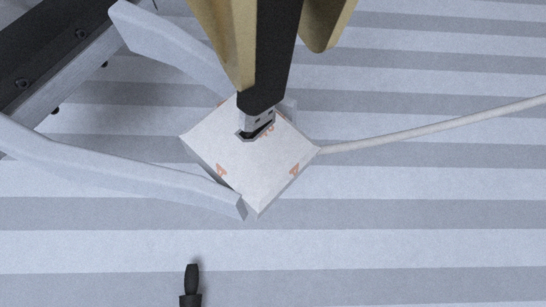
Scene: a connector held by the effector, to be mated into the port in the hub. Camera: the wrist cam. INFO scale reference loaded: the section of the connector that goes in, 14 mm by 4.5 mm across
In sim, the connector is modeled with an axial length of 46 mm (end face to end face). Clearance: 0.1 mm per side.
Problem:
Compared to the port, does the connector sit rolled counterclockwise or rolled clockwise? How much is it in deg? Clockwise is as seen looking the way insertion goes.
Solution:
2 degrees clockwise
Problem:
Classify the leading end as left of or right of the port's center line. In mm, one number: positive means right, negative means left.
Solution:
0.0
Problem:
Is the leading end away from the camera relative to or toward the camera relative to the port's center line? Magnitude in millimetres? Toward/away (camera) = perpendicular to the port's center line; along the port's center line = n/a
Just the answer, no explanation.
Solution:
0.0 mm
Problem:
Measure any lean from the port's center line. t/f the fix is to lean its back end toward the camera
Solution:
true
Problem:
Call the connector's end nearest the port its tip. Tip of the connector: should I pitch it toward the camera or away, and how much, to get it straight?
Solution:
Away, 19°
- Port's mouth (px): [257, 125]
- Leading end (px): [258, 121]
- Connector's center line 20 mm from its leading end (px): [264, 71]
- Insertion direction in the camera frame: [-0.09, 0.36, 0.93]
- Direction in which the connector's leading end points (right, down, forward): [-0.13, 0.63, 0.76]
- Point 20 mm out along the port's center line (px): [260, 93]
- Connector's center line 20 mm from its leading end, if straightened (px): [261, 88]
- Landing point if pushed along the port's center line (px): [257, 125]
